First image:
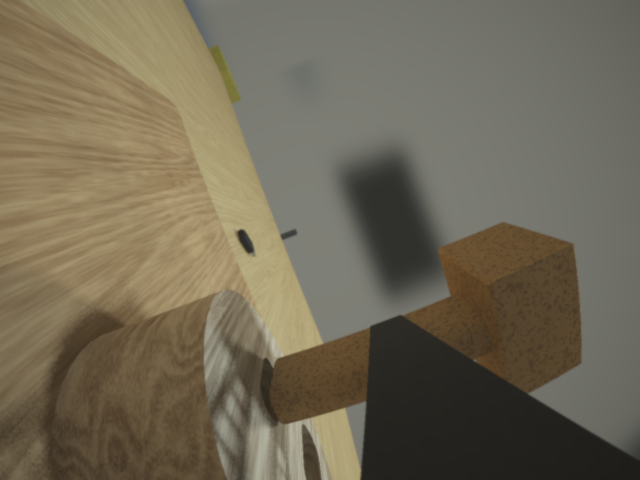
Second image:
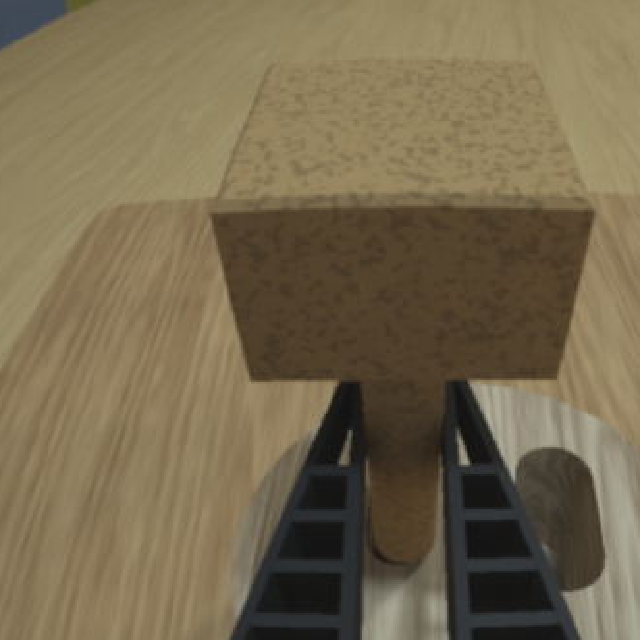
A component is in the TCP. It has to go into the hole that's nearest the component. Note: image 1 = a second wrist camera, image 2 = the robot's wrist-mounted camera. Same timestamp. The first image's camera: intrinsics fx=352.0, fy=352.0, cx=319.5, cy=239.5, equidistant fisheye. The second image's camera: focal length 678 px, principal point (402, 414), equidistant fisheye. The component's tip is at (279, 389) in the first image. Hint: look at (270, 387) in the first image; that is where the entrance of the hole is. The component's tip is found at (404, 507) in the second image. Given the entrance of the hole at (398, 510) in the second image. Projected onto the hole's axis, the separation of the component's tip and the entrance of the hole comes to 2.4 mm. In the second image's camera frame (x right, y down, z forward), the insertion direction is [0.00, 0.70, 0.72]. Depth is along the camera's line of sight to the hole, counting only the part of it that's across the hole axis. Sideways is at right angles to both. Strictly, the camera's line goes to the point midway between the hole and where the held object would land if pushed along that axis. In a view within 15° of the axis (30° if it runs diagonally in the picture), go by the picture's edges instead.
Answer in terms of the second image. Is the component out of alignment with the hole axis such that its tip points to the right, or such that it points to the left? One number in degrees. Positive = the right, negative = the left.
0

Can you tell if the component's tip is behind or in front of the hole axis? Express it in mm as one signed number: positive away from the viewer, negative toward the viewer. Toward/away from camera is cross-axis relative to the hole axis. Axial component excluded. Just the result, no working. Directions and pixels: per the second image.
-1.0

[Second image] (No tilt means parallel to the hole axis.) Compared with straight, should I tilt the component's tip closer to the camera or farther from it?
Closer to the camera.

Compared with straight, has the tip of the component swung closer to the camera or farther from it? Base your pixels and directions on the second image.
farther

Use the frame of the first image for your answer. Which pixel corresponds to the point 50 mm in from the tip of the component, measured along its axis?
(433, 337)

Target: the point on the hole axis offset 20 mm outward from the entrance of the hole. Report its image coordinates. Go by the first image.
(330, 366)

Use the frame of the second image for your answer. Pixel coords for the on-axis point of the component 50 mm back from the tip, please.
(403, 346)

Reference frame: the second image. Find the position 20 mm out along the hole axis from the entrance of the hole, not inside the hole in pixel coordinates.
(398, 451)

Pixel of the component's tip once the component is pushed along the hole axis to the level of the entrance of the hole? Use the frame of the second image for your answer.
(404, 513)

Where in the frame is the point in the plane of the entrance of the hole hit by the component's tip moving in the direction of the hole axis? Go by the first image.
(272, 392)

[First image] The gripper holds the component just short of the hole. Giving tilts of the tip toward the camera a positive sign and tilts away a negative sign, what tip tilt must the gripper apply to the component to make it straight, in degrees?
+5°
